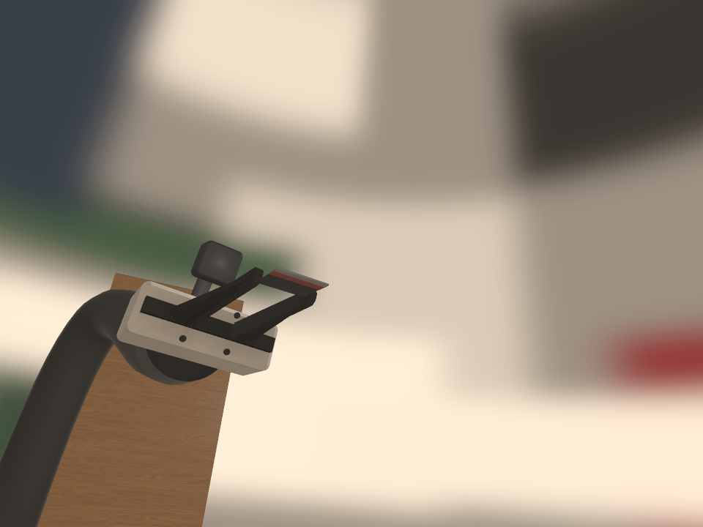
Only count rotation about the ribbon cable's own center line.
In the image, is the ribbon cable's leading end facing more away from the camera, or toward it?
Toward

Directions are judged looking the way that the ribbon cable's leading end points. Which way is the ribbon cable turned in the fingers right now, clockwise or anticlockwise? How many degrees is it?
4° clockwise

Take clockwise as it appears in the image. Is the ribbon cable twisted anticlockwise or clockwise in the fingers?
Anticlockwise

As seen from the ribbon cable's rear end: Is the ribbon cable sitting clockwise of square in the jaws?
Yes
